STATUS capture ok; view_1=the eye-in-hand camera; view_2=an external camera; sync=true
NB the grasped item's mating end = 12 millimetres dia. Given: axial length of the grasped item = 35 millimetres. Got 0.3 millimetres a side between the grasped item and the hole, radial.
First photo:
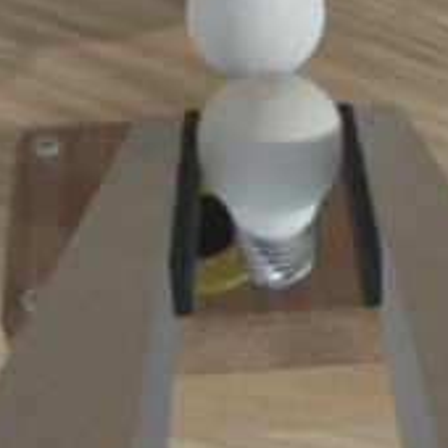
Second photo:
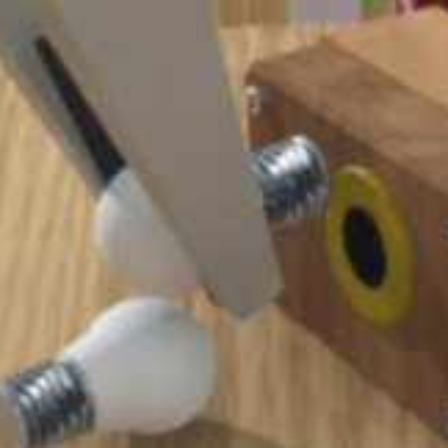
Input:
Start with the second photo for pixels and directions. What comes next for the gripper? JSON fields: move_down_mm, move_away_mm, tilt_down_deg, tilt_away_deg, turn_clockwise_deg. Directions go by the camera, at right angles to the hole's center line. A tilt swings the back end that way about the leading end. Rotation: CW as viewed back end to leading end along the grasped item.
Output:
{"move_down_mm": 12.3, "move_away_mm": -5.8, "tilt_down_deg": -4, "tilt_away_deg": 2, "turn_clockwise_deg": 0}
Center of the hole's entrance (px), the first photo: [200, 225]
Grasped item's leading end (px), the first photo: [275, 255]
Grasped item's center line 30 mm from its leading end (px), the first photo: [269, 117]
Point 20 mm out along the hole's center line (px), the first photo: [198, 143]
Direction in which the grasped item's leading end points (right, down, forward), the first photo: [0.03, 0.72, 0.70]
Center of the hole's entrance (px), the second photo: [364, 247]
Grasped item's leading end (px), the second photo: [310, 174]
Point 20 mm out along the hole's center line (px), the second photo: [244, 282]
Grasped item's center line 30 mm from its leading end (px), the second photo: [135, 238]
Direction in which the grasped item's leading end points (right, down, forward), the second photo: [0.81, -0.39, 0.44]
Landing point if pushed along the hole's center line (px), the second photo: [324, 170]
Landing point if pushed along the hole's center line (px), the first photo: [274, 264]
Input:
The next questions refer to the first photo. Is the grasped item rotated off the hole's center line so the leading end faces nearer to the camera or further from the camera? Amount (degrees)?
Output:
Nearer, 3 deg
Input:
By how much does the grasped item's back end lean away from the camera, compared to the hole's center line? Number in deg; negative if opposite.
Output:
3
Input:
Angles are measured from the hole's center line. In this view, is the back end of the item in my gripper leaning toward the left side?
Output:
Yes
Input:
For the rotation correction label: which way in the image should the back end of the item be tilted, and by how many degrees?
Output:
Right, 4°
